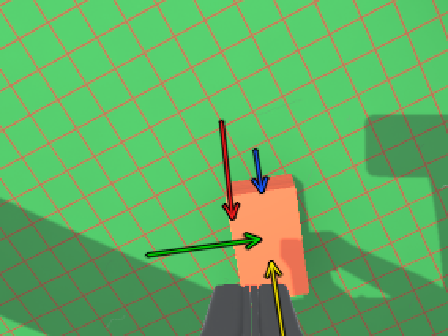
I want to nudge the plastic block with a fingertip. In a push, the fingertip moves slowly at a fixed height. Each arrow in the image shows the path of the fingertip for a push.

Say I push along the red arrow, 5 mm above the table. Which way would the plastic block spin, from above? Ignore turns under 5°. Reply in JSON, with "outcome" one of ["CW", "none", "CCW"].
{"outcome": "CCW"}
